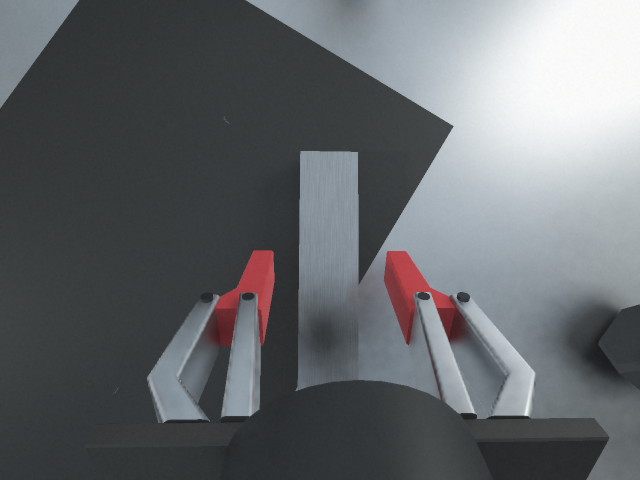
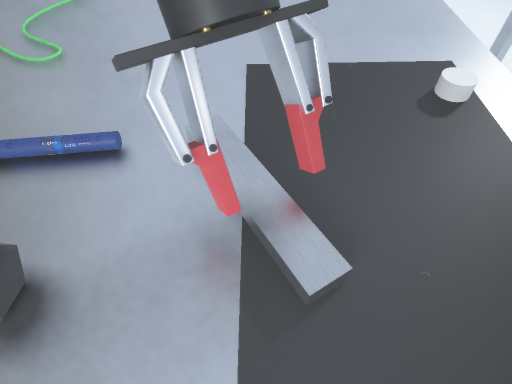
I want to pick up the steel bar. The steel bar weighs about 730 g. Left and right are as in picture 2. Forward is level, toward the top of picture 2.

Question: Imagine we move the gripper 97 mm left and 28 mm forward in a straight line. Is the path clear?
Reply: Yes
